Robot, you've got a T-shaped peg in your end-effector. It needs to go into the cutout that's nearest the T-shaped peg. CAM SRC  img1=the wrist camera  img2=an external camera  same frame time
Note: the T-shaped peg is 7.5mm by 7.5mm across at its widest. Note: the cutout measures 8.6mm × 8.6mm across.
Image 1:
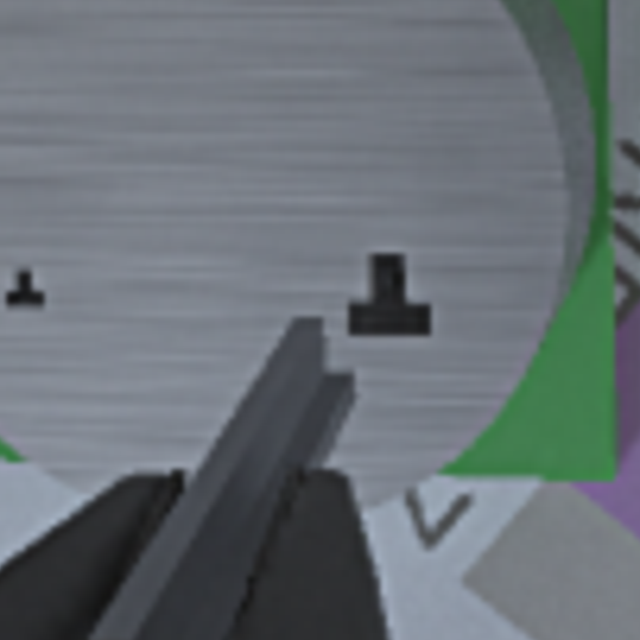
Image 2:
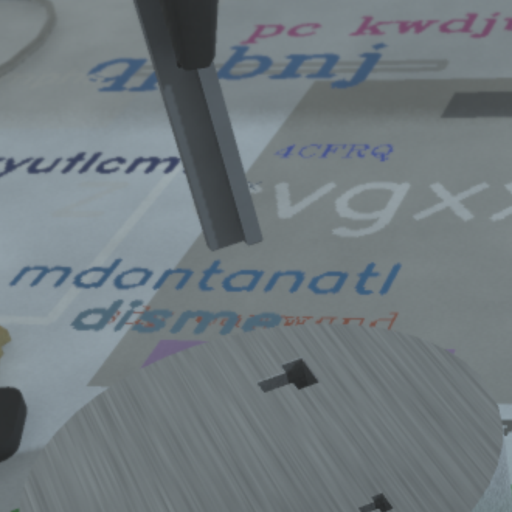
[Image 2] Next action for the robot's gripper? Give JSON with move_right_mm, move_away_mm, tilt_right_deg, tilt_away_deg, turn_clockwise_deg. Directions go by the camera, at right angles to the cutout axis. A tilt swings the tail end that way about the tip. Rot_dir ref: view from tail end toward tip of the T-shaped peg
{"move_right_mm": 2.7, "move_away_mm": 0.3, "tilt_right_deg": 2, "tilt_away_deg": -6, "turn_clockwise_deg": 0}
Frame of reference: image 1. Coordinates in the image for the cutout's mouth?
(387, 295)
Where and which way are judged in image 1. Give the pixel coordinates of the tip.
(312, 356)
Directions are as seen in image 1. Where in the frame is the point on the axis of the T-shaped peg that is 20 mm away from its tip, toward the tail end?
(263, 441)
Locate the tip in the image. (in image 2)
(233, 242)
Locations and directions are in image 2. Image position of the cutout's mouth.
(285, 378)
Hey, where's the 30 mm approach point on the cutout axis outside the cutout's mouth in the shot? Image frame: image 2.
(244, 213)
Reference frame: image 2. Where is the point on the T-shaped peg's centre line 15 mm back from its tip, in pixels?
(205, 147)
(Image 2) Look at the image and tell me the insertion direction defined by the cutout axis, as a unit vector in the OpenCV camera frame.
[0.12, 0.77, 0.63]
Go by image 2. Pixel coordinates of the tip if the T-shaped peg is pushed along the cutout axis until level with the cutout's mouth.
(269, 382)
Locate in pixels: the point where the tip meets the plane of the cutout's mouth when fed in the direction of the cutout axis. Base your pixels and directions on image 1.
(388, 270)
